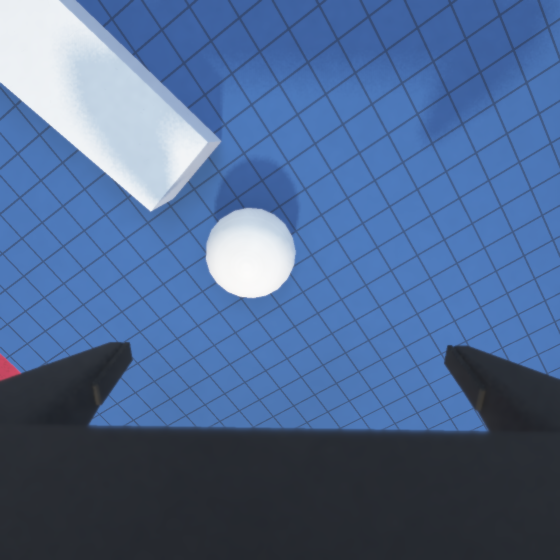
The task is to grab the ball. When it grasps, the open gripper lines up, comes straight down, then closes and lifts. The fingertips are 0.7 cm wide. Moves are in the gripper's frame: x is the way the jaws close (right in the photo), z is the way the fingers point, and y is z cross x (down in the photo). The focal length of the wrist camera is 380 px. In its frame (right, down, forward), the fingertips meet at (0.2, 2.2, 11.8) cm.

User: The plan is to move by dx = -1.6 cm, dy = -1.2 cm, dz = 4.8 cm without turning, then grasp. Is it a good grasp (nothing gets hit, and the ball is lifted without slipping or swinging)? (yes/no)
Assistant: no
